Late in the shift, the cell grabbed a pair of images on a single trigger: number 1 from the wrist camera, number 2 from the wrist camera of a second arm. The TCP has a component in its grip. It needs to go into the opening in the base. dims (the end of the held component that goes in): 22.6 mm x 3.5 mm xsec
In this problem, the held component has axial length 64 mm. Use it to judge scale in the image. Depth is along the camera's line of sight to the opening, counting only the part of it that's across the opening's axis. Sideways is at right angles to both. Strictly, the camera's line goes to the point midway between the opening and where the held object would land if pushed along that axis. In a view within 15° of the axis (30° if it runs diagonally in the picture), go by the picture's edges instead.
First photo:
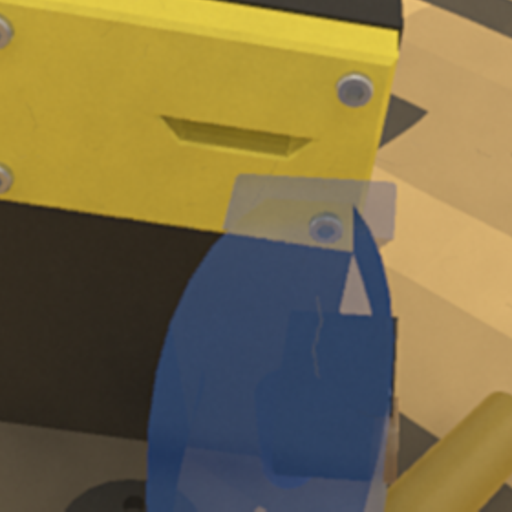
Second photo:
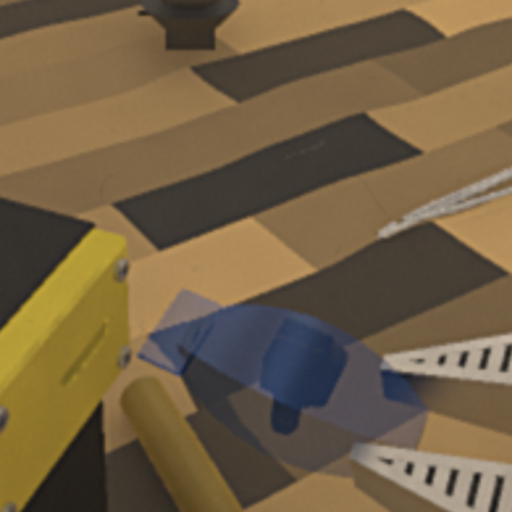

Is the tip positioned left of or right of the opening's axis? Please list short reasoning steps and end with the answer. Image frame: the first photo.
Tip at (317, 186), opening at (235, 140)
Gap along the axis ≈ 12.2 mm
Pushed straight in, it lands at (321, 138)
Its miss has a component of 84.9 px right
Scale that way ≈ 6.57 px/mm
Offset = 84.9 / 6.57 = 12.9 mm
Answer: Right
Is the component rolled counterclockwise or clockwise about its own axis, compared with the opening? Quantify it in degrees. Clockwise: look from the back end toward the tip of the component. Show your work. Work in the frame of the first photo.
Across its tip, its midline runs from (245, 182) to (389, 190)
Matched to the opening, that would run from (245, 173) to (388, 198)
So it's rolled about 10° counterclockwise
Answer: Counterclockwise, 10°
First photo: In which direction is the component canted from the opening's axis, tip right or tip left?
Right
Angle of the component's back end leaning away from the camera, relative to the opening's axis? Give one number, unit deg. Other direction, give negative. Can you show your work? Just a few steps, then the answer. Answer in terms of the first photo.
If it were straight, the component would be seen about 36° from end-on
It's seen about 44° from end-on
Its back end leans 44 - 36 = 8° farther from the camera, so its tip points closer to the camera
Answer: 8
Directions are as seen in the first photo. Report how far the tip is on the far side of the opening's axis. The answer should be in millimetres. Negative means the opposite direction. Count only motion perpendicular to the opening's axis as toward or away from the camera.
-2.7
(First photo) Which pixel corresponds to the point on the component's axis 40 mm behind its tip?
(276, 445)
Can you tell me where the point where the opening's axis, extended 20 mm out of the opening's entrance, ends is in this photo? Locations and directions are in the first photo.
(215, 222)
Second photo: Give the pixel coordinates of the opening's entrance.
(86, 355)
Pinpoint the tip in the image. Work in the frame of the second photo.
(159, 325)
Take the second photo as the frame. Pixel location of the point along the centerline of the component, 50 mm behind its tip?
(358, 415)
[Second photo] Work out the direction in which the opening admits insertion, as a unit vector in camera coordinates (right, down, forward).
[-0.92, -0.18, 0.35]
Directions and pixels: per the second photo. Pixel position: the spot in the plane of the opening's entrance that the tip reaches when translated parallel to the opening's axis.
(112, 311)
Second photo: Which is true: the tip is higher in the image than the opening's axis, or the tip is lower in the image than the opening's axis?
Higher
